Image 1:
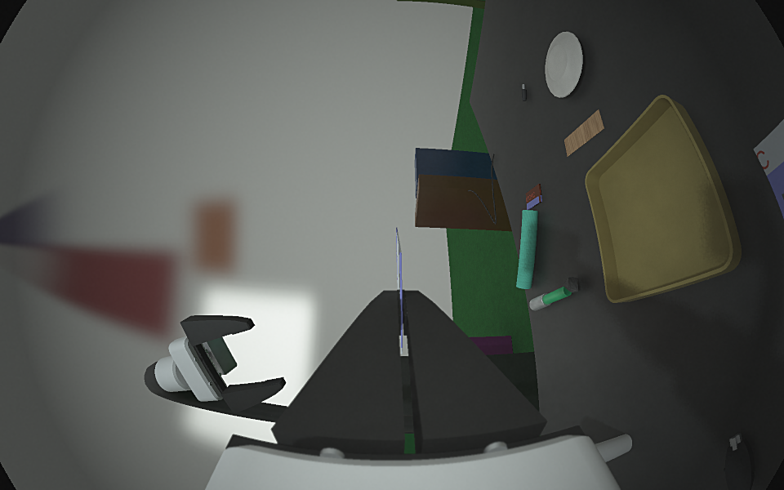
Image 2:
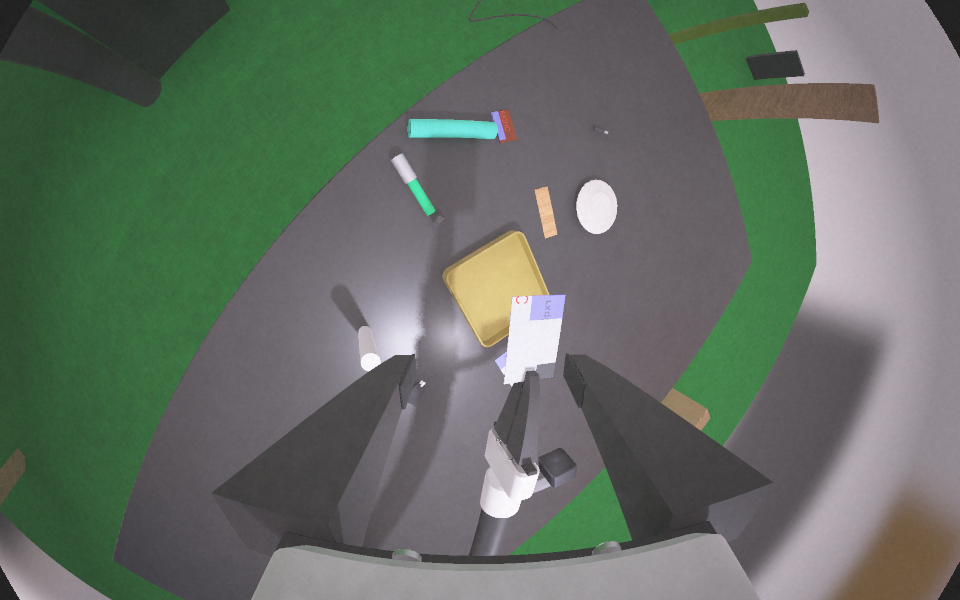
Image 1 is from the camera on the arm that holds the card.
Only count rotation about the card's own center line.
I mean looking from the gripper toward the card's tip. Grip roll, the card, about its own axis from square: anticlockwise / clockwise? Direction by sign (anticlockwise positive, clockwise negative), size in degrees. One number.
1

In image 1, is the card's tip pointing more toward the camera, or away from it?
away
